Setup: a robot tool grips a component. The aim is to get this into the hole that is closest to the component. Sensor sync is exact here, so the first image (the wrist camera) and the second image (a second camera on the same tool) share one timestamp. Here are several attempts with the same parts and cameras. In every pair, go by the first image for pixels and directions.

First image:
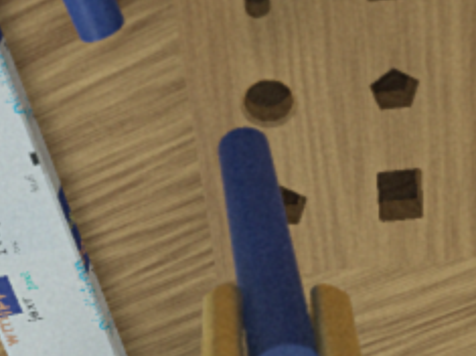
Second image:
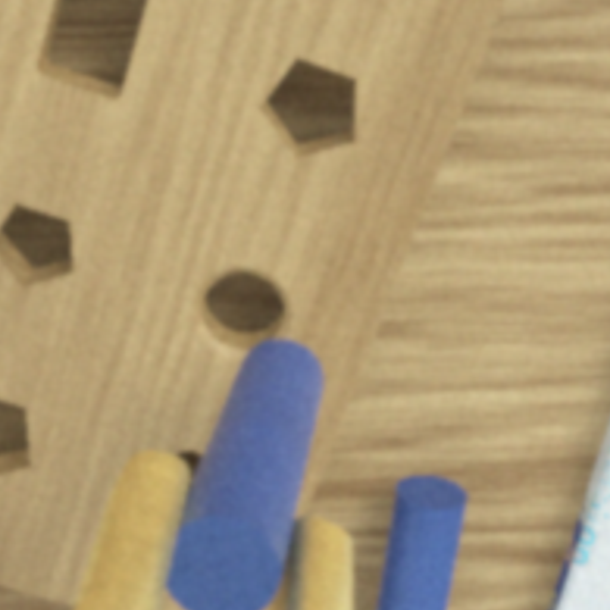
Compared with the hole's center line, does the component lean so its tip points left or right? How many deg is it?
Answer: left, 5.3°

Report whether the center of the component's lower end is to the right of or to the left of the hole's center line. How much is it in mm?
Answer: left, 5 mm

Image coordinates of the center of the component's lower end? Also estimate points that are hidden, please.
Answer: (243, 148)

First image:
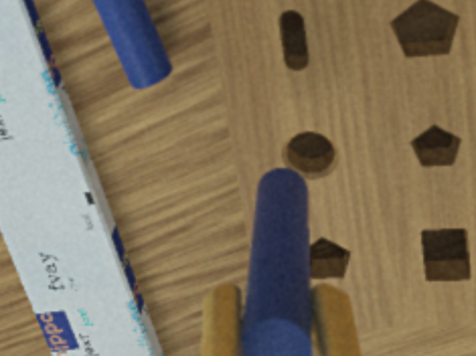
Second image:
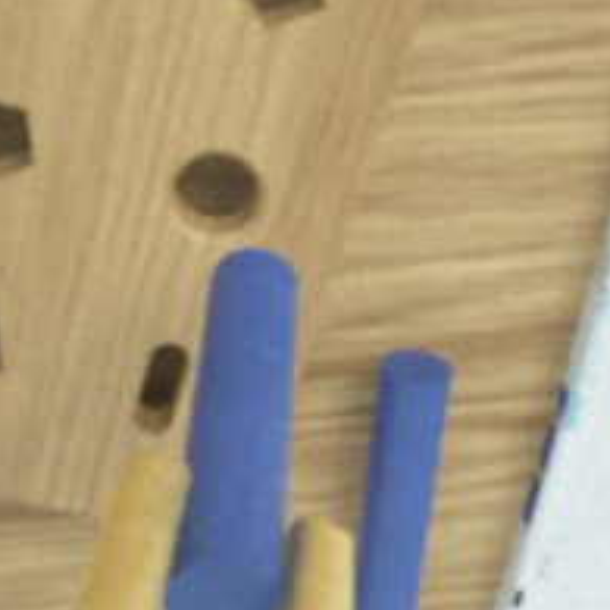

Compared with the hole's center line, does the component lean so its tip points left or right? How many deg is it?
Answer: left, 1.5°

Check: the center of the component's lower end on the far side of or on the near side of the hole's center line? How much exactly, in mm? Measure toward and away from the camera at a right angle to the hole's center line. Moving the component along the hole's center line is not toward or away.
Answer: near side, 1 mm

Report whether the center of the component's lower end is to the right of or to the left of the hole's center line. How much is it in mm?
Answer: left, 4 mm

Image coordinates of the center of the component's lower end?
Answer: (282, 192)

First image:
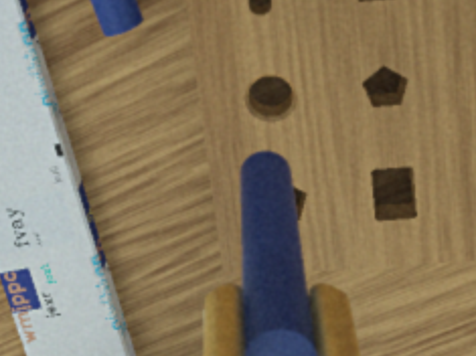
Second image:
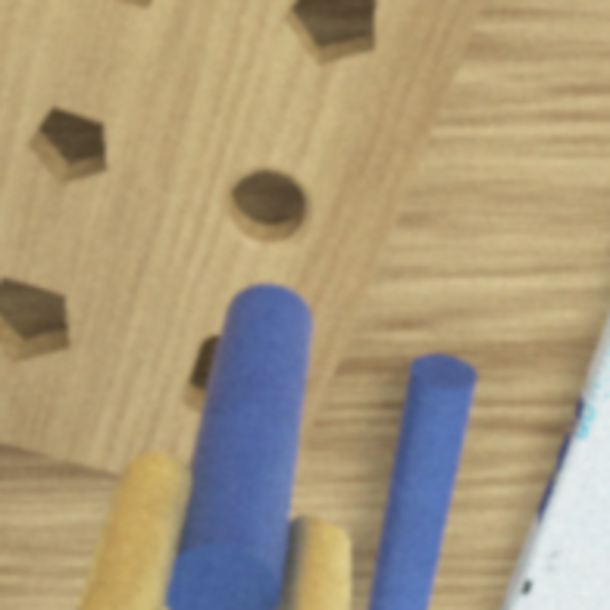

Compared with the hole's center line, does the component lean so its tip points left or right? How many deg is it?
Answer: left, 2.5°

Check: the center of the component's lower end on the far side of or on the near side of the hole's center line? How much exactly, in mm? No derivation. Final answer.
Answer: far side, 1 mm

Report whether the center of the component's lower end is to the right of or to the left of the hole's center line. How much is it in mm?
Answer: left, 1 mm

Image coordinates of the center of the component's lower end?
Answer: (265, 174)

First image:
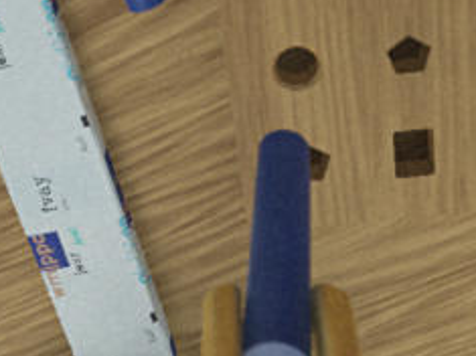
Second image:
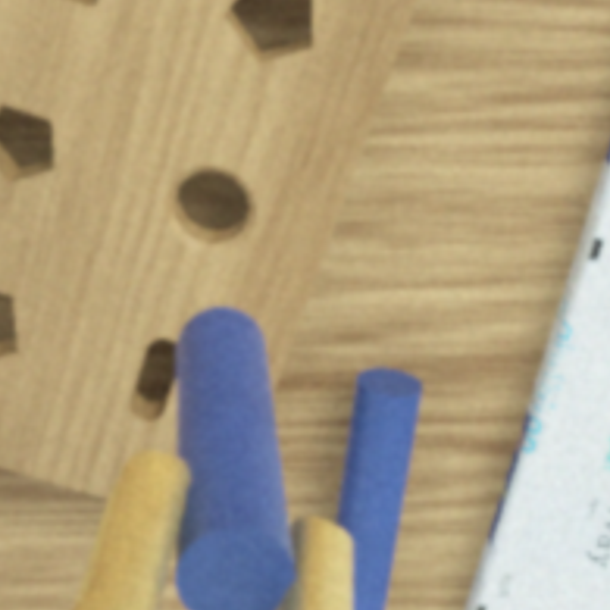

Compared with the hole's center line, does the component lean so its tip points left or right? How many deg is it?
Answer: right, 5.9°

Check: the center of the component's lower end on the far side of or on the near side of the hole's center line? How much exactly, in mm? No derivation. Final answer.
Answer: near side, 3 mm

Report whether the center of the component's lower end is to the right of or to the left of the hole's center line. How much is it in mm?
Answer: left, 4 mm

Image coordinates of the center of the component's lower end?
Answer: (284, 151)
